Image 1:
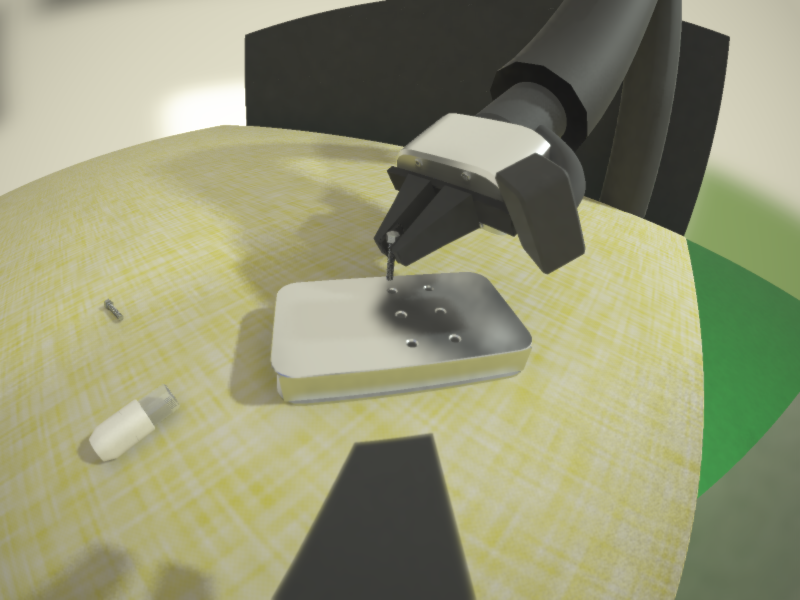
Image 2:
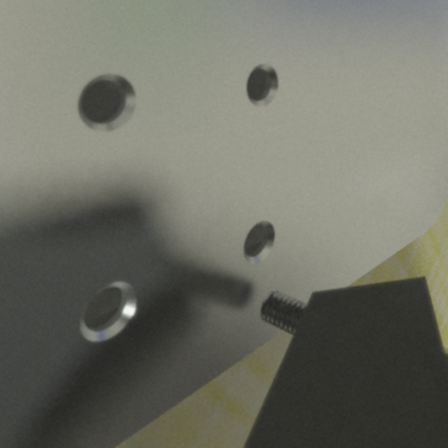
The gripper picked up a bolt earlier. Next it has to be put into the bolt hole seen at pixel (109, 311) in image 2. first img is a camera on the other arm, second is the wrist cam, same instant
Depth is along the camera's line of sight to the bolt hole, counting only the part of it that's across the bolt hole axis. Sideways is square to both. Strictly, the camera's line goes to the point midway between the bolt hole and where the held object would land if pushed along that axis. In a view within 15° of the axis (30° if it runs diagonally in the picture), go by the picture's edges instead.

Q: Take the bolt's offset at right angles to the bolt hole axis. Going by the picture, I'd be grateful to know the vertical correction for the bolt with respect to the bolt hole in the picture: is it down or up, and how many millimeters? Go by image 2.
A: Down, 8.0 mm
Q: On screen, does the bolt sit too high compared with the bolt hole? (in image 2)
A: Yes
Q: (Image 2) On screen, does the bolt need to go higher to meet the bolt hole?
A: No
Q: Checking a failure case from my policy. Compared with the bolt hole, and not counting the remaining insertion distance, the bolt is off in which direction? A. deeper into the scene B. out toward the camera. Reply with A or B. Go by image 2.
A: A
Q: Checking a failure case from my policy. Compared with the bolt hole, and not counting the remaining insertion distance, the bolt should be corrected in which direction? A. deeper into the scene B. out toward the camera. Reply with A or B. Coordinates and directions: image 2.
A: B
